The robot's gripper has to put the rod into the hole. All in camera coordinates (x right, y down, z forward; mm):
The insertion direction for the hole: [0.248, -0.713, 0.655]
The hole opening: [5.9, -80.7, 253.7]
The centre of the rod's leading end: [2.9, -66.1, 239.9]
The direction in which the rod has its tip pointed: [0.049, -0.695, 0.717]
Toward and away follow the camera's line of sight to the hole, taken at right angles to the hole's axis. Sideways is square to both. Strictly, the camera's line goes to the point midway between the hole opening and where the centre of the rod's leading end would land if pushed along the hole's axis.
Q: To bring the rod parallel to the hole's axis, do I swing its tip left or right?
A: Right
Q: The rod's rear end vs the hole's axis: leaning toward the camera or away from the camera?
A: Toward
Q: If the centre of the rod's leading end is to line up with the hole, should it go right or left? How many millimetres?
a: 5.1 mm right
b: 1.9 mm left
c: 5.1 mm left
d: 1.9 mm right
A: b
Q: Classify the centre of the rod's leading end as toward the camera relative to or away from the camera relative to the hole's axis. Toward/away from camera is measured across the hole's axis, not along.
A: Toward
